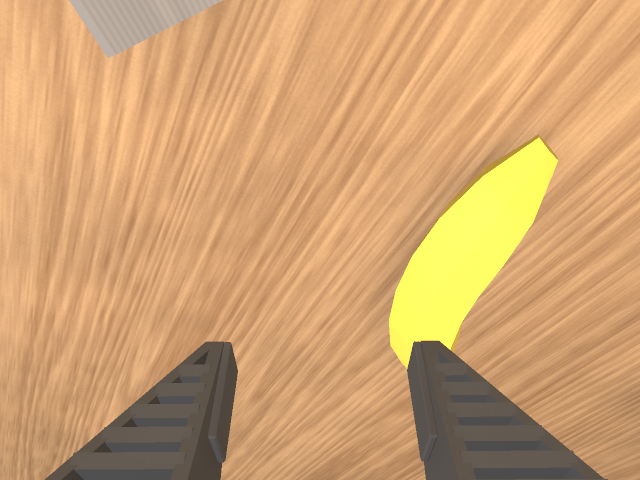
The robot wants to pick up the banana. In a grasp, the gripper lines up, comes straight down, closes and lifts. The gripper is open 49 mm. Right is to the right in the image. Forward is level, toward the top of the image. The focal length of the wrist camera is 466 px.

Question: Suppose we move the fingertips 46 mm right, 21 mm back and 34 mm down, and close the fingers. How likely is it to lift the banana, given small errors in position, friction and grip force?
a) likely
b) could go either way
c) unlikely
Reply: b

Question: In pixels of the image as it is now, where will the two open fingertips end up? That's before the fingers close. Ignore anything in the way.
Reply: (380, 308) and (514, 307)
